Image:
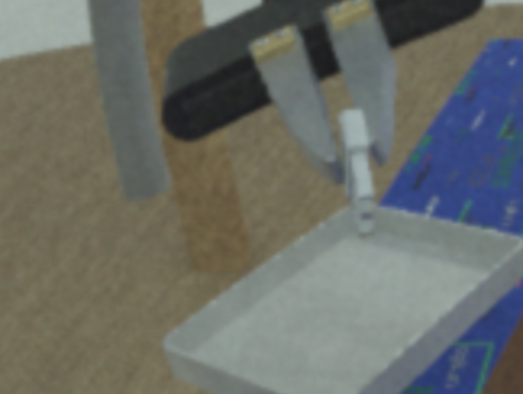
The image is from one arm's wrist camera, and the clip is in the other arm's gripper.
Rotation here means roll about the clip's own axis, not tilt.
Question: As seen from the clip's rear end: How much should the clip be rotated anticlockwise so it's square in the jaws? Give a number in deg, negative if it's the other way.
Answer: -18

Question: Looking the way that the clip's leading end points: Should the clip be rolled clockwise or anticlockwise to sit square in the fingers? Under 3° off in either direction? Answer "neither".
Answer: clockwise

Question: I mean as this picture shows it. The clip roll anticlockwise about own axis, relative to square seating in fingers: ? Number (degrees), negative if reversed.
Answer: -18
